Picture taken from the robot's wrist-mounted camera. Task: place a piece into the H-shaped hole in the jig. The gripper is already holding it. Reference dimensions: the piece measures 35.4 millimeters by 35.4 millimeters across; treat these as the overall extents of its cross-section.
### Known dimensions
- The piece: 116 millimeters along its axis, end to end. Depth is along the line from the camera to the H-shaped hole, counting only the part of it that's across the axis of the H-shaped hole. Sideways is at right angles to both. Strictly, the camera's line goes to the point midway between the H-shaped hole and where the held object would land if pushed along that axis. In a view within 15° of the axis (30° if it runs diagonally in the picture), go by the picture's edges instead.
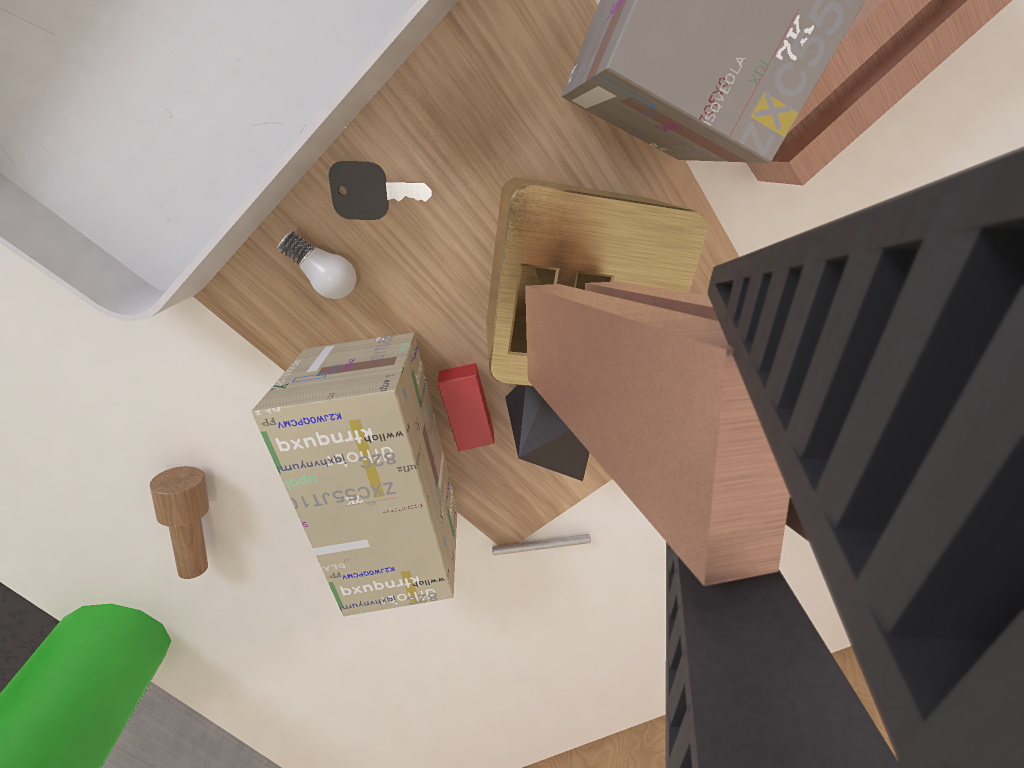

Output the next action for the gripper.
Tilt the piece's tail end 11° left and 6° away from the camera, pivoting on its tip. Twist it 8° clockwise, as seen from its tail end. Shift the piece 1.4 mm left and 1.5 mm towards the camera. Then push it straight in.

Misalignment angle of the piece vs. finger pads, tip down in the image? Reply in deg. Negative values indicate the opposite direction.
14
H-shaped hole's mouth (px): (559, 316)
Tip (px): (572, 331)
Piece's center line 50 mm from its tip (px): (628, 360)
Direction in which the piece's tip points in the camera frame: [-0.22, -0.27, 0.94]
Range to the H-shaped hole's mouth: 19.3 cm
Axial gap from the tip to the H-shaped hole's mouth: 16.7 mm
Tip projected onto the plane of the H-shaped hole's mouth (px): (564, 317)
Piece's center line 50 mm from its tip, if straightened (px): (605, 391)
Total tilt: 12°
